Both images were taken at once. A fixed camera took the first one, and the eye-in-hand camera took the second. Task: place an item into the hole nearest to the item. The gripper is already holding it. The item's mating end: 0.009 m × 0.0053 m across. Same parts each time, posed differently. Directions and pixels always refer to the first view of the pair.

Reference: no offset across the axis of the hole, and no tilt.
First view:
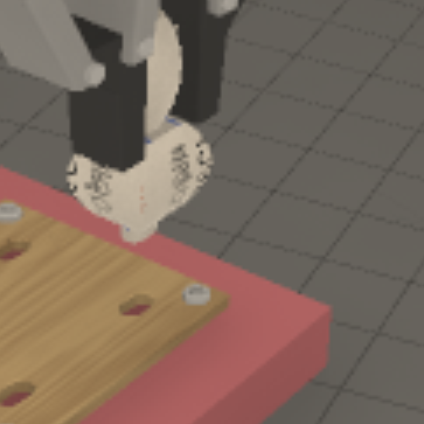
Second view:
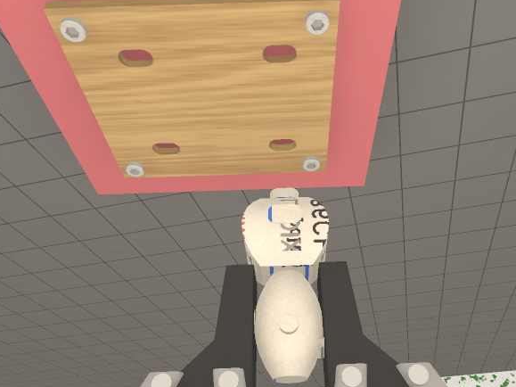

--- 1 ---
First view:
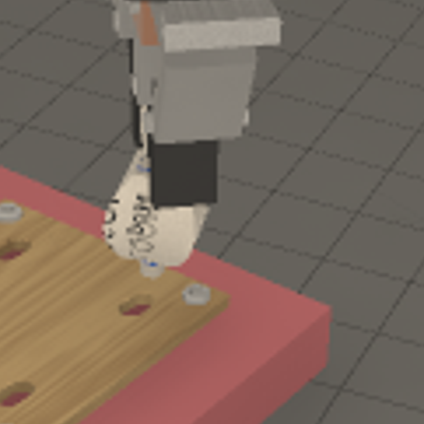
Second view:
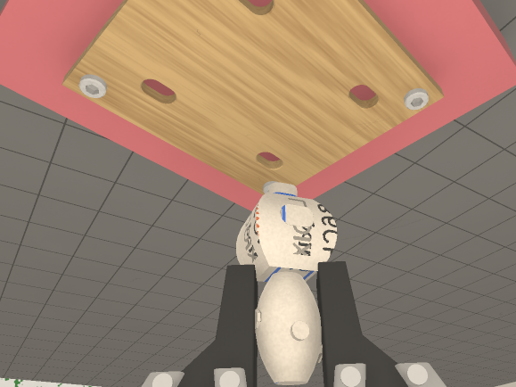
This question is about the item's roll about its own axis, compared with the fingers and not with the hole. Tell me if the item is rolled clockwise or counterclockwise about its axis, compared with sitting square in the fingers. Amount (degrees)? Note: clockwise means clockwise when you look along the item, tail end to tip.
22° clockwise

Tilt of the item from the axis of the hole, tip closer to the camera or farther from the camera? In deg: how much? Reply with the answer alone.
1° closer

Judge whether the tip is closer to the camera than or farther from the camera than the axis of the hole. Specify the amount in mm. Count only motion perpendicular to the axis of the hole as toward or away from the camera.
4 mm farther

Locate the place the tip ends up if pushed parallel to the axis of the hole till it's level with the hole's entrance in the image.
(152, 293)

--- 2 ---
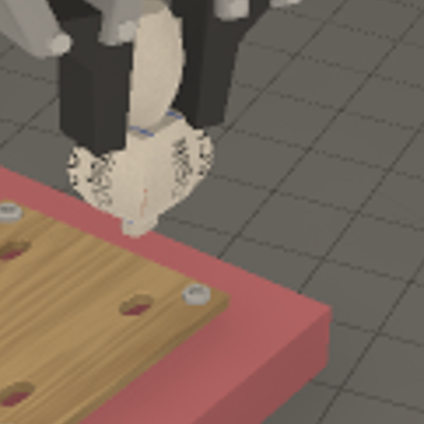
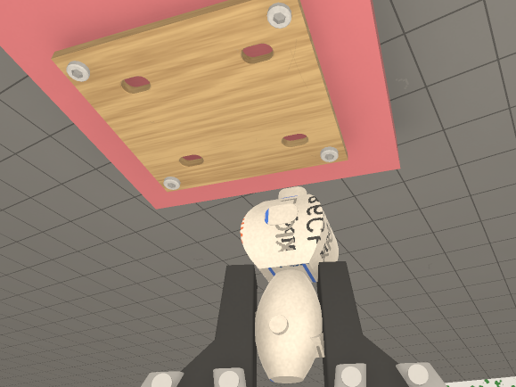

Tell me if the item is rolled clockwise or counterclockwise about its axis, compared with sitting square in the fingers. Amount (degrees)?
17° counterclockwise

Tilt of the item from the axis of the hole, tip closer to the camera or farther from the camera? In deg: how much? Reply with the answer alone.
0°

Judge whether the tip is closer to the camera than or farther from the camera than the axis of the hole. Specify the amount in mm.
0 mm

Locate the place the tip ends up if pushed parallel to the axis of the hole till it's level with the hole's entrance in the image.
(137, 304)

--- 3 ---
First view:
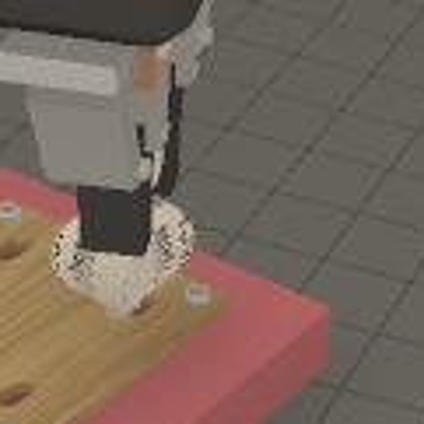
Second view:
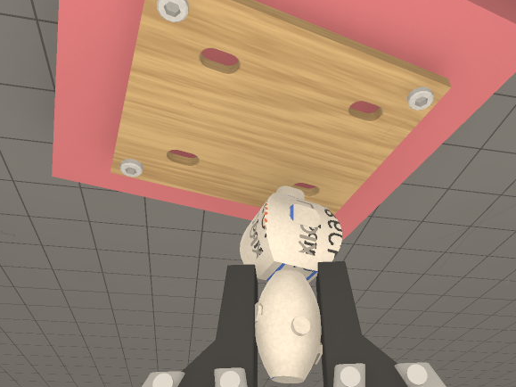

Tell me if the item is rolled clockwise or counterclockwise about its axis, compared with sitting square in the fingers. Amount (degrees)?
26° clockwise

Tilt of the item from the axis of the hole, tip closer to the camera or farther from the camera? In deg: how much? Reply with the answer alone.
3° farther

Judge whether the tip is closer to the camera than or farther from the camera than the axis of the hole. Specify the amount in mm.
4 mm closer

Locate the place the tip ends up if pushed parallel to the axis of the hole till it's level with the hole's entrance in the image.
(122, 315)

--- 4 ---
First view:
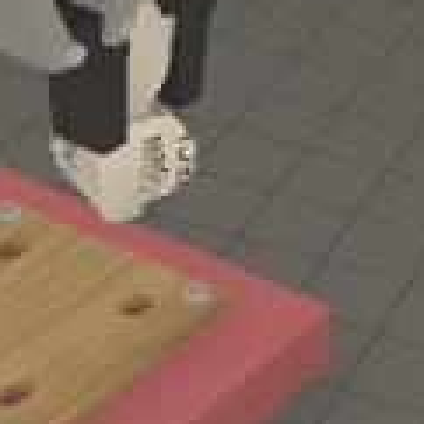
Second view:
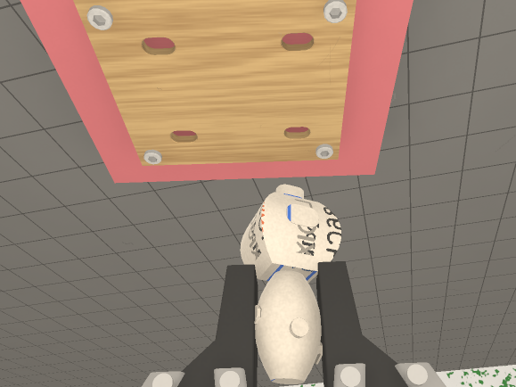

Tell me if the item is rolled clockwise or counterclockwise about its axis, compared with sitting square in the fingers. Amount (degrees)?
22° clockwise

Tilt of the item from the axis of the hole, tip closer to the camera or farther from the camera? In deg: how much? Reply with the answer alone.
4° farther

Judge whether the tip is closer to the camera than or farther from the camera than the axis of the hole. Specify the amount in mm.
1 mm closer

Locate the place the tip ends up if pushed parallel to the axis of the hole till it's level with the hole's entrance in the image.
(119, 307)

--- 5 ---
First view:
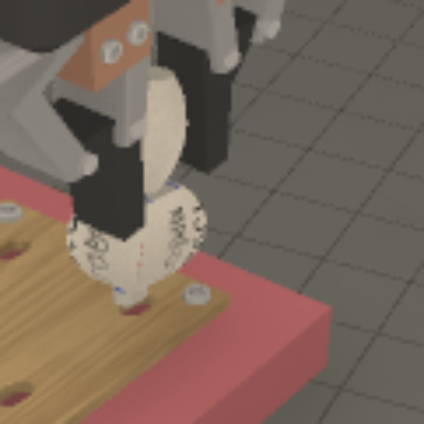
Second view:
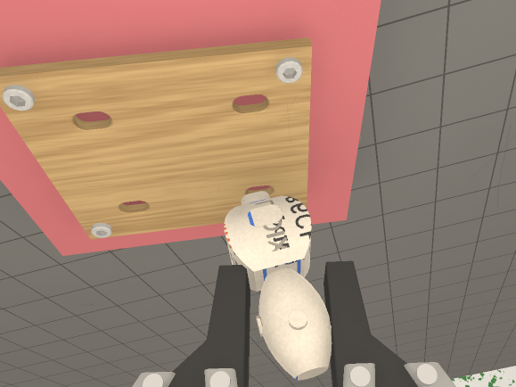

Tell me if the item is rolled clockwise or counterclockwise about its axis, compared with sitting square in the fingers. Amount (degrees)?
0°

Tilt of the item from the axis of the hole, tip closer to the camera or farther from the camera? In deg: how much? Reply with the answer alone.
7° closer

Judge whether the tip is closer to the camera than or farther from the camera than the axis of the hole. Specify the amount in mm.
1 mm closer

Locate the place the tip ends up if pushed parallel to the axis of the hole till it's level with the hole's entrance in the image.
(129, 306)
